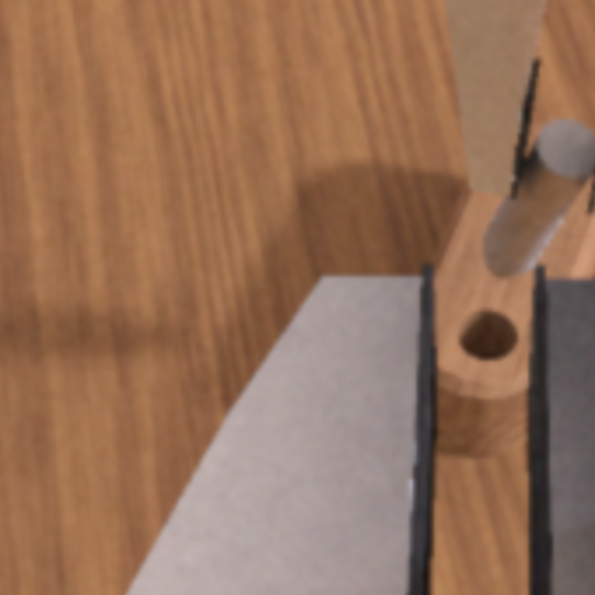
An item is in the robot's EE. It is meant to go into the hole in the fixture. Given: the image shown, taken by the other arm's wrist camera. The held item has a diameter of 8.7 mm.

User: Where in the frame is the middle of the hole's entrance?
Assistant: (487, 335)

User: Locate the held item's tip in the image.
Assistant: (502, 262)

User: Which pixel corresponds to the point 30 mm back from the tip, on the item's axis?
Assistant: (559, 165)

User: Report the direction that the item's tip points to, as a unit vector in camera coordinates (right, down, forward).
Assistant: [-0.28, 0.46, 0.84]

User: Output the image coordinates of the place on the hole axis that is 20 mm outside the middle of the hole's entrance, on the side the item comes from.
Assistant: (499, 257)

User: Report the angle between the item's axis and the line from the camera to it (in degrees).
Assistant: 29.8 deg

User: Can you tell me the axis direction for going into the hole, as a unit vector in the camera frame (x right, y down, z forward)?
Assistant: [-0.12, 0.62, 0.78]

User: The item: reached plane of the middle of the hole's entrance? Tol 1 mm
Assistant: no

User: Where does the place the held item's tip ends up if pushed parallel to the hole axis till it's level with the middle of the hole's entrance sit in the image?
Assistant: (495, 305)

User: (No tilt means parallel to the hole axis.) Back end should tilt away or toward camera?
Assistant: away

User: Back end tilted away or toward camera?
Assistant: toward

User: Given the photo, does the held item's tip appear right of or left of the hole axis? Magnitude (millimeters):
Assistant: 0 mm

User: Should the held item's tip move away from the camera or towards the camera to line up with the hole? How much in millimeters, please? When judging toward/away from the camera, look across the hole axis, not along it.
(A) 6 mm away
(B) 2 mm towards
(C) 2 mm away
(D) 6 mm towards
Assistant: D

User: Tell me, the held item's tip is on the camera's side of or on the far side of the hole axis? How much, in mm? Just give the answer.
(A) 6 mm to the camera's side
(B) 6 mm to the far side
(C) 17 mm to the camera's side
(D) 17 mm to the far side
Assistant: B

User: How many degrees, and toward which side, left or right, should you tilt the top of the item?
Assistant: 10.7 degrees, left

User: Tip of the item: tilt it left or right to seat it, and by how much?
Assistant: Right by 10.7°

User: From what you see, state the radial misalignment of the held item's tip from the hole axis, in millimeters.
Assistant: 6 mm
